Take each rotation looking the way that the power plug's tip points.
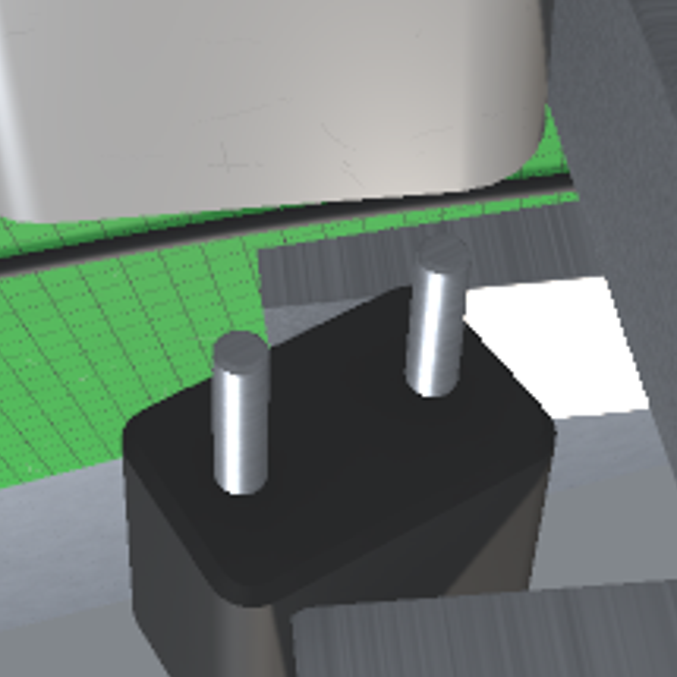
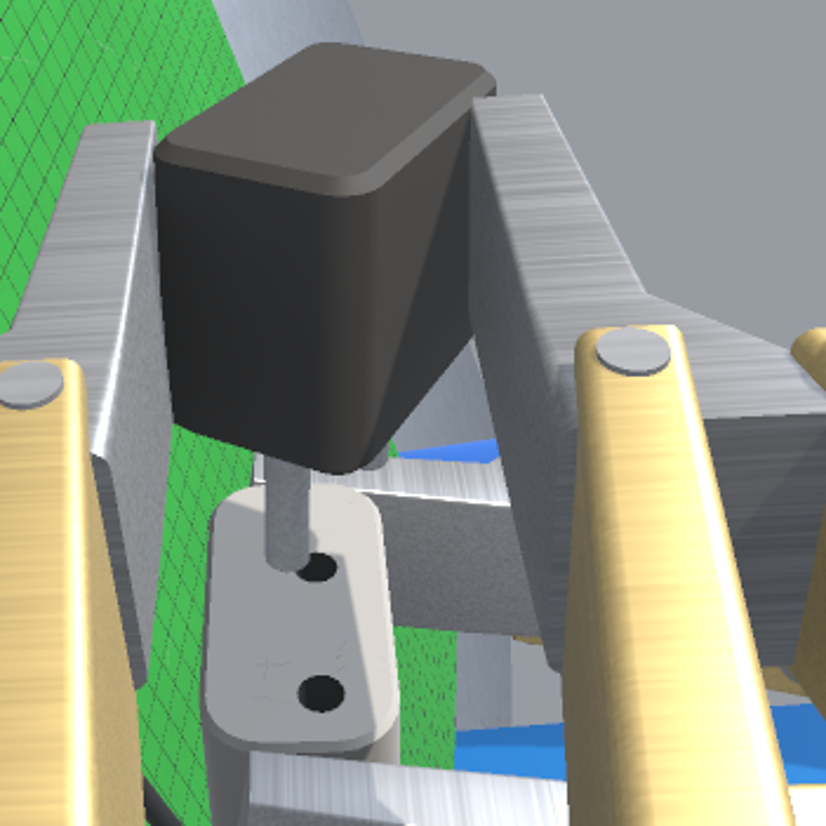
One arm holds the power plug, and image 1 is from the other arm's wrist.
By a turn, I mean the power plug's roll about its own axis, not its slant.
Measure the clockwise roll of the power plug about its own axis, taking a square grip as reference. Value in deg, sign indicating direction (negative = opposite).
+28
